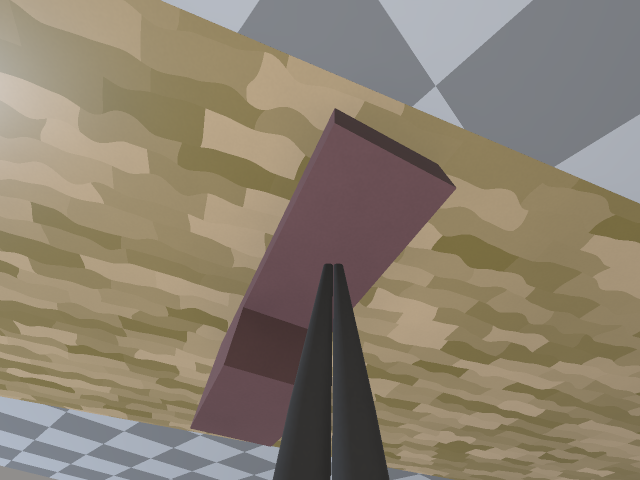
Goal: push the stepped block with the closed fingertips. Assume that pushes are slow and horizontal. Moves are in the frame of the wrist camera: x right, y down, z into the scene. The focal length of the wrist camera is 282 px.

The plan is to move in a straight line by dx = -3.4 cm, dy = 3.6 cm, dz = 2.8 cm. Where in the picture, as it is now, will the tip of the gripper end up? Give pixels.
[239, 360]

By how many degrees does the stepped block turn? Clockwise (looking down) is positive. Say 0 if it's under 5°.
-8

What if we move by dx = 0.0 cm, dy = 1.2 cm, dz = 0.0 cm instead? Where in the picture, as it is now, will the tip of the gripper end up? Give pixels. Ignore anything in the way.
[333, 316]

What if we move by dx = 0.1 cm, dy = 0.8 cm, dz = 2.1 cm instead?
[332, 290]

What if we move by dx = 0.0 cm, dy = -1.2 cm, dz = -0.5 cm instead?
[334, 231]

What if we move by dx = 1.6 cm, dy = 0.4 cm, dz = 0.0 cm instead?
[388, 287]

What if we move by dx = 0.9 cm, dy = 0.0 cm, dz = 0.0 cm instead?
[364, 275]
